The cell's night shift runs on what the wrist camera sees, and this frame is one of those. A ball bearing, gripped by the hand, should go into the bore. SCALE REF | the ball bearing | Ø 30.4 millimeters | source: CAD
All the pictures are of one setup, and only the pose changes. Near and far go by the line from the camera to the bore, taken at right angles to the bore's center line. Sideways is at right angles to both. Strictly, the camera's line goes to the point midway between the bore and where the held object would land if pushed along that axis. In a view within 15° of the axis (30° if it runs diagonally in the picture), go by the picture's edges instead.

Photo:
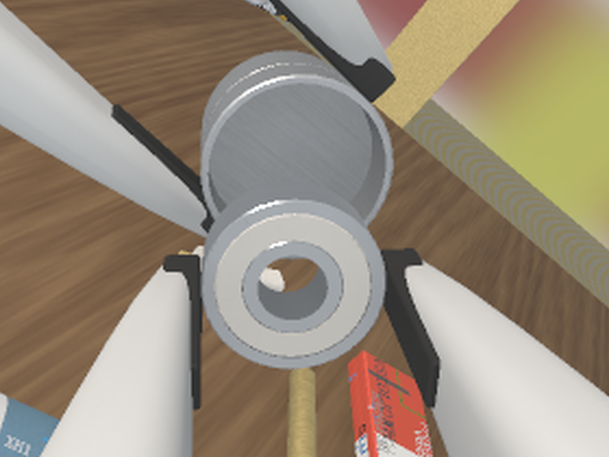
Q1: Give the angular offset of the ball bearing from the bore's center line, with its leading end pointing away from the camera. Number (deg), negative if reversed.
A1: 2

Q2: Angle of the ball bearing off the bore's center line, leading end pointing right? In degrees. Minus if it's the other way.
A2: 0

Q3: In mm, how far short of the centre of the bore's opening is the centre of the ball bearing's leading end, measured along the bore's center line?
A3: 4.8 mm

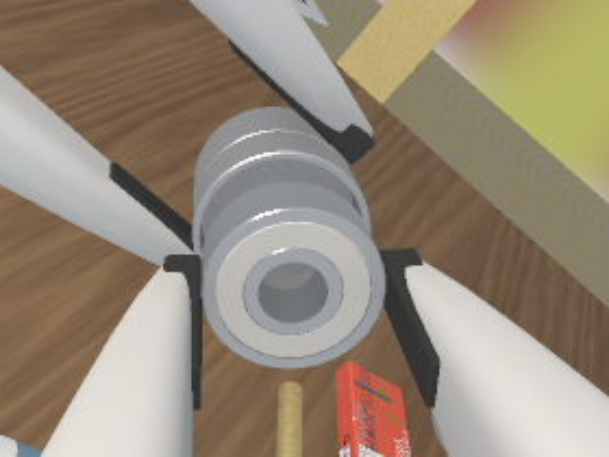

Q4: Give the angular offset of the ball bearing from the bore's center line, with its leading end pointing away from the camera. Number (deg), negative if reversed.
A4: 0

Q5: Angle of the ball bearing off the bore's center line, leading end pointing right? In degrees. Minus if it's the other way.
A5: 0

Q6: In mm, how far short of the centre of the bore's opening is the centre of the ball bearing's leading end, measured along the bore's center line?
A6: 10.7 mm

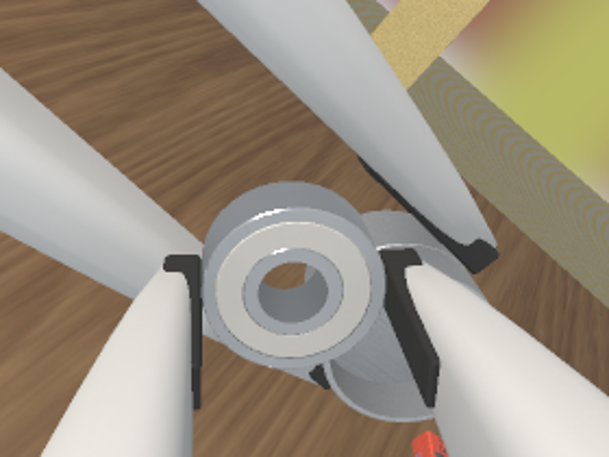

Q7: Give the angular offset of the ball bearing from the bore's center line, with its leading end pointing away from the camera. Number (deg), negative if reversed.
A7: 0

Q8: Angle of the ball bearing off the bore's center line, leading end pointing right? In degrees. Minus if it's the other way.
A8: 0

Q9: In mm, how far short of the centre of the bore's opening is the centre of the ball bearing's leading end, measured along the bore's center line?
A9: 3.5 mm

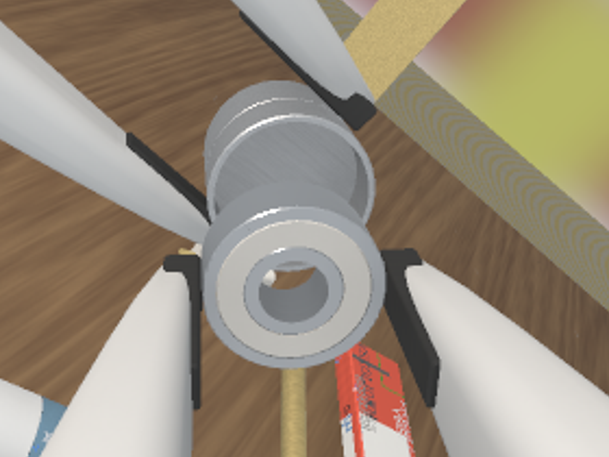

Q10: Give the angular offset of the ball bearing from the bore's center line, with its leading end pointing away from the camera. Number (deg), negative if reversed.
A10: 0

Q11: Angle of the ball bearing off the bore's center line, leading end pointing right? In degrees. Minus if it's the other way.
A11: 0

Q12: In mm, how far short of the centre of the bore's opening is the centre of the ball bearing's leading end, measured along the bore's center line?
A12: 22.3 mm

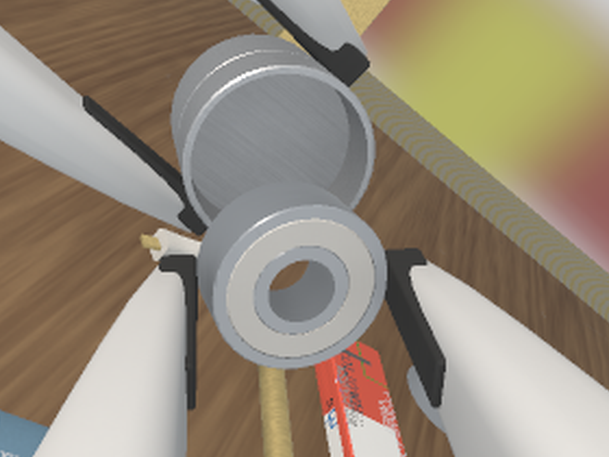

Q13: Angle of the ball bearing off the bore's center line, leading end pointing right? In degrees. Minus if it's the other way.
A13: -7

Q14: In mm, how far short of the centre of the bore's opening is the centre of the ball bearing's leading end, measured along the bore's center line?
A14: 4.0 mm

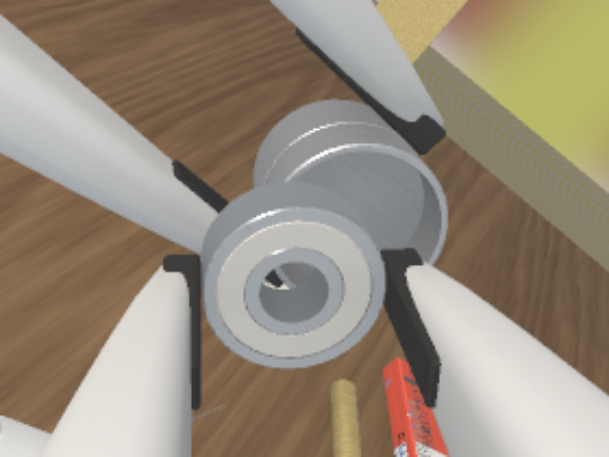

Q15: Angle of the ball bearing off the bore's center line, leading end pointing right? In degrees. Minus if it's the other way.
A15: -1

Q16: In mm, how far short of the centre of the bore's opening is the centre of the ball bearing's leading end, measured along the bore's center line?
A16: 8.6 mm

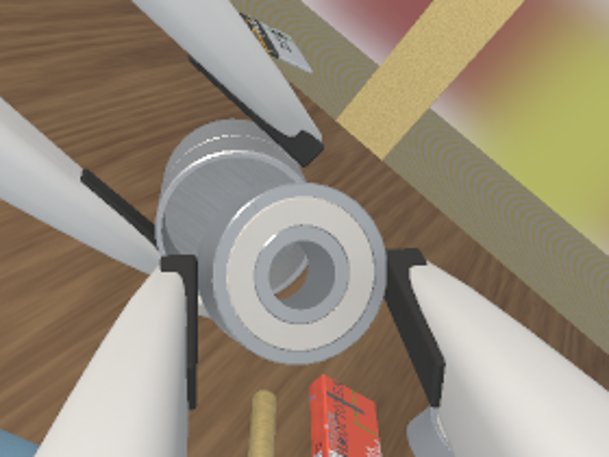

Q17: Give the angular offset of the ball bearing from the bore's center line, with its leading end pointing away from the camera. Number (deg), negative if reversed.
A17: 14

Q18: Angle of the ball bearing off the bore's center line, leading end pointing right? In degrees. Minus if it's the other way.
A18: -16

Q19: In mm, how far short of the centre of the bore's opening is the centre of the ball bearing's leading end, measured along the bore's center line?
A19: 22.2 mm

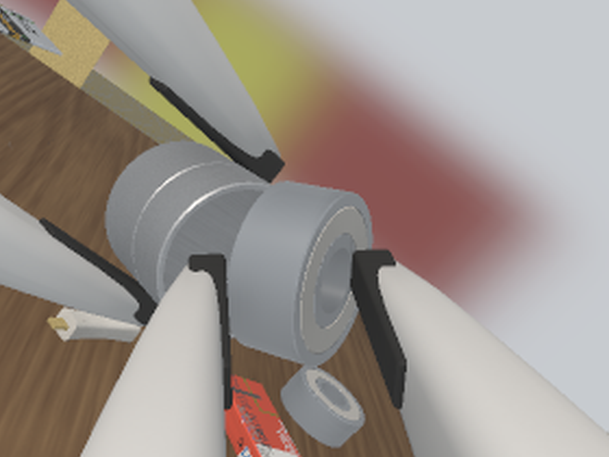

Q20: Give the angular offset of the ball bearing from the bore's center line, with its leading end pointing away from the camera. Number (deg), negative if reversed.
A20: -23

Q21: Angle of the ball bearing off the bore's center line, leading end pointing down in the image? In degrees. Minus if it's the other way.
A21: 22

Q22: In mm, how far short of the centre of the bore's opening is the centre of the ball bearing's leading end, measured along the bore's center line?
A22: 14.6 mm
